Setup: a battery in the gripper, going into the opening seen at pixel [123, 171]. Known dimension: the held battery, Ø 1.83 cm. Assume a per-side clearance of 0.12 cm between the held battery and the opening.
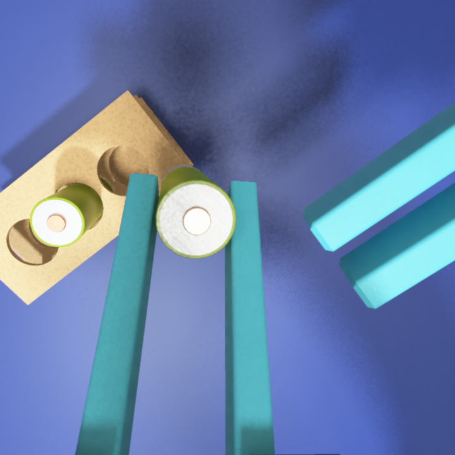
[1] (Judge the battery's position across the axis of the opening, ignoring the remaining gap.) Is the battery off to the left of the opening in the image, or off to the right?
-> It's off to the right.

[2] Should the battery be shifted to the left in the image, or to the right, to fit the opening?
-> It should be shifted to the left.

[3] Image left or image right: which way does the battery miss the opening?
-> Image right

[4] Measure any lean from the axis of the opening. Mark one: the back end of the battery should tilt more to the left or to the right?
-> left

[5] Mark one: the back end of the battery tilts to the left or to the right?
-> right

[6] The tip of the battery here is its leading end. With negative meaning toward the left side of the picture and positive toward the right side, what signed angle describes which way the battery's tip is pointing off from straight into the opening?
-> -3°

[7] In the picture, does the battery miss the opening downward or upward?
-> It misses downward in the picture.

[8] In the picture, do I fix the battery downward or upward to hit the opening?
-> Fix it upward in the picture.

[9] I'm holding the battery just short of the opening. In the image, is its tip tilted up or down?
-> Down

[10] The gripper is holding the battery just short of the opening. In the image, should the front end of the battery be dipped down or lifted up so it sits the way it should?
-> up

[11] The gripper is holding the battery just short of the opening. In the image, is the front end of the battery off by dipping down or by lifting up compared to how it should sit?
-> down
